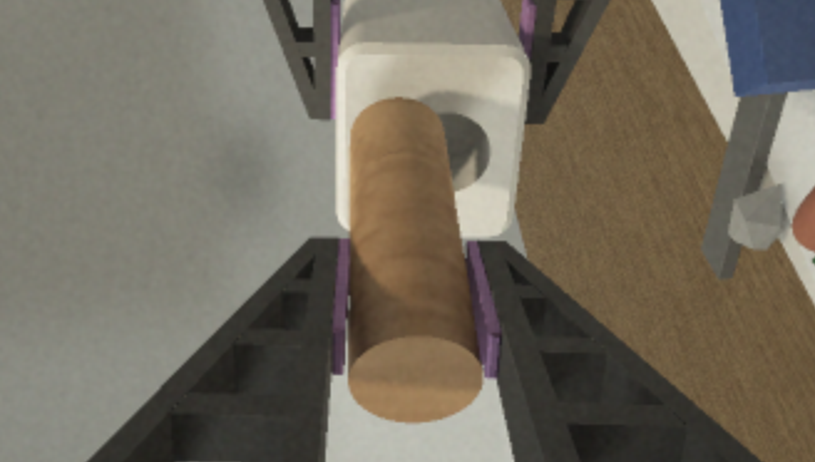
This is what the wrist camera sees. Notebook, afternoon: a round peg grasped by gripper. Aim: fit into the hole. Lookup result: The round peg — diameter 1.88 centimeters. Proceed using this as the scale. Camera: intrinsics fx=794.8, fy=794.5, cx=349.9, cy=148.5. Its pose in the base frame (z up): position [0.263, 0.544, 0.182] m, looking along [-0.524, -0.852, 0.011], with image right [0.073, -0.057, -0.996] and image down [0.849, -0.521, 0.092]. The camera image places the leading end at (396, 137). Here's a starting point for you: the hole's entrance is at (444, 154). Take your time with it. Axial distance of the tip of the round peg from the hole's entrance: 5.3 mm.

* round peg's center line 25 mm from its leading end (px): (403, 219)
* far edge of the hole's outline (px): (448, 193)
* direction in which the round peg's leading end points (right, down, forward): [0.00, -0.58, 0.81]
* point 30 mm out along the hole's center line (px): (458, 233)
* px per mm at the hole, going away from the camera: 4.2
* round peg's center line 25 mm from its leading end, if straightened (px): (400, 202)
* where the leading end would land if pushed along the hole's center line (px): (396, 125)
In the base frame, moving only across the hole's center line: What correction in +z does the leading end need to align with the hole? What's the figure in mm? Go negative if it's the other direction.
-10
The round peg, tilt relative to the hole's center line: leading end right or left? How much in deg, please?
0.1° left
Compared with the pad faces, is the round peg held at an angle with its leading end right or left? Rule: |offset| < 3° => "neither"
neither
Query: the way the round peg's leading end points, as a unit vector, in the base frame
[-0.92, -0.39, -0.05]
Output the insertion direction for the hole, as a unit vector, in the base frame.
[-0.85, -0.52, -0.06]
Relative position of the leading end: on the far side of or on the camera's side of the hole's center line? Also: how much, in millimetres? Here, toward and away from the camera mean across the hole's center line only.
8 mm to the camera's side
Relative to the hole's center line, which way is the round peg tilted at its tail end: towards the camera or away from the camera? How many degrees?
8.5° away
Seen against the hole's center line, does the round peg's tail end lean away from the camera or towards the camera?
away
